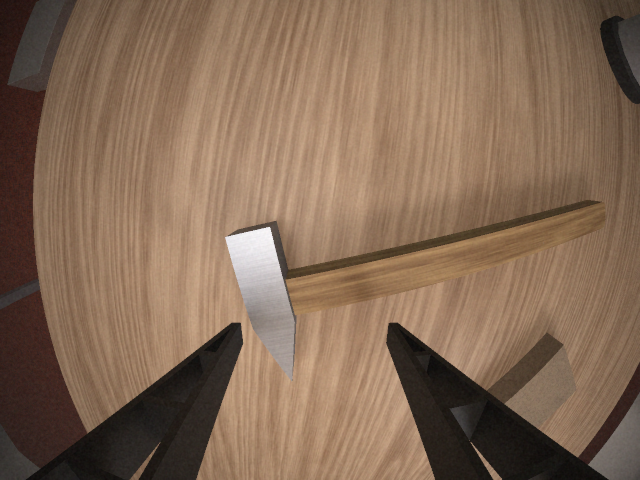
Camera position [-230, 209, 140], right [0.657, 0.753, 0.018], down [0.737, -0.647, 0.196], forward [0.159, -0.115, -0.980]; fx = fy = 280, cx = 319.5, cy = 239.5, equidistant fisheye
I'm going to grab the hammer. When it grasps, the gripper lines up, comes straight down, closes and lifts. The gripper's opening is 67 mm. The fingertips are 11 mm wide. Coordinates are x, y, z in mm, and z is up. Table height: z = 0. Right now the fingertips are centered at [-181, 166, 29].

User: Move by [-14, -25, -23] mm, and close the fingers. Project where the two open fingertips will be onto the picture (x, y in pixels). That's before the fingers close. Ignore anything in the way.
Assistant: [204, 318] and [324, 323]

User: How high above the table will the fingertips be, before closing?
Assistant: 6 mm

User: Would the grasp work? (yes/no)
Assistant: yes

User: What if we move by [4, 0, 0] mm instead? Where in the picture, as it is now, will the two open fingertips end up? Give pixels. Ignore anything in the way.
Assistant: [247, 338] and [391, 337]

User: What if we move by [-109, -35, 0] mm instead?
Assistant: [69, 211] and [165, 205]

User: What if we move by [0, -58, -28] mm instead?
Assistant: [194, 358] and [298, 365]

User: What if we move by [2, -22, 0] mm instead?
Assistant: [217, 358] and [354, 362]

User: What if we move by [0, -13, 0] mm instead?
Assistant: [224, 347] and [364, 350]
